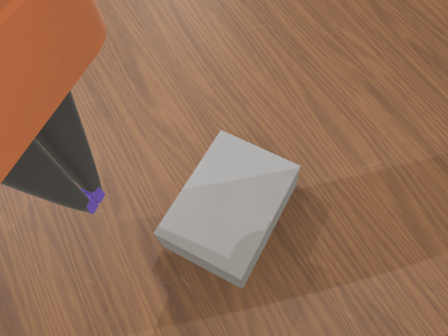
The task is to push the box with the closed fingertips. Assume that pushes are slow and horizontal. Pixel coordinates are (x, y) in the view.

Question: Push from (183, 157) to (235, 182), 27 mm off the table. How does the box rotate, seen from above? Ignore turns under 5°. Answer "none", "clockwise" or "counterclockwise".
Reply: clockwise
